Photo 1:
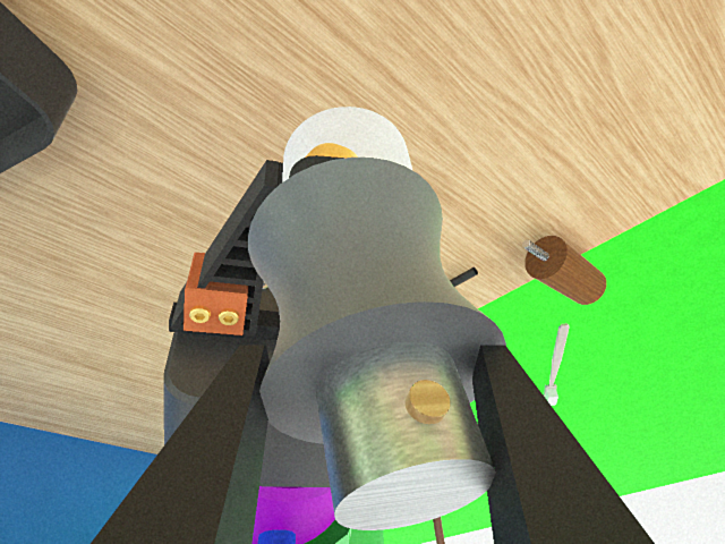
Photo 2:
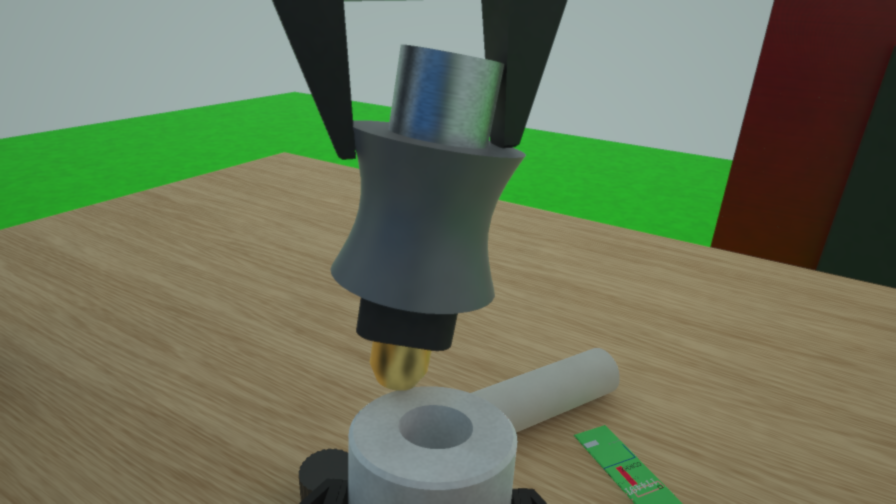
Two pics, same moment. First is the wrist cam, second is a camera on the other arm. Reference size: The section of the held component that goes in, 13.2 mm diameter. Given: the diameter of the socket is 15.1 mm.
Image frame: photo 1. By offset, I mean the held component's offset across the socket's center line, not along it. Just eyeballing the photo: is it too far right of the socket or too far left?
It's too far left.
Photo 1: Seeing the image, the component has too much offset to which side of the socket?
The left
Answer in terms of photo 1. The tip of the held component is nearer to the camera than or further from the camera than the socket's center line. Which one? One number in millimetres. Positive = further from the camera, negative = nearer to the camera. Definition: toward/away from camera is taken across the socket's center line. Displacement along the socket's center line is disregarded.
-16.8
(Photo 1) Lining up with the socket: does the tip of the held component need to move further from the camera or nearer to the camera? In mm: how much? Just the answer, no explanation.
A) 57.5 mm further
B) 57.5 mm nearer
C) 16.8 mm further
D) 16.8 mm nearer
C
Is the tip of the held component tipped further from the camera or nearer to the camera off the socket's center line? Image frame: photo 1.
nearer
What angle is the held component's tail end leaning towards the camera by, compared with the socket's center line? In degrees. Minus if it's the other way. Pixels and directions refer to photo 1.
-2
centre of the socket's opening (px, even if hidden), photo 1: (354, 217)
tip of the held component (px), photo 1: (327, 161)
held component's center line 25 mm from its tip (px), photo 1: (348, 241)
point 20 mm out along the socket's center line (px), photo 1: (361, 277)
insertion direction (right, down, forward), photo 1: [-0.09, -0.70, 0.71]
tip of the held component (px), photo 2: (396, 379)
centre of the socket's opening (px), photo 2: (435, 425)
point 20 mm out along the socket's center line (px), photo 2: (440, 335)
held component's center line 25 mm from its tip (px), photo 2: (414, 276)
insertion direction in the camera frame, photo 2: [-0.05, 0.95, 0.29]
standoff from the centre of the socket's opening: 1.6 mm
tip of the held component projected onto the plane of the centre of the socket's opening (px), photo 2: (396, 385)
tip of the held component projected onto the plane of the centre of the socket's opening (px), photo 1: (327, 157)
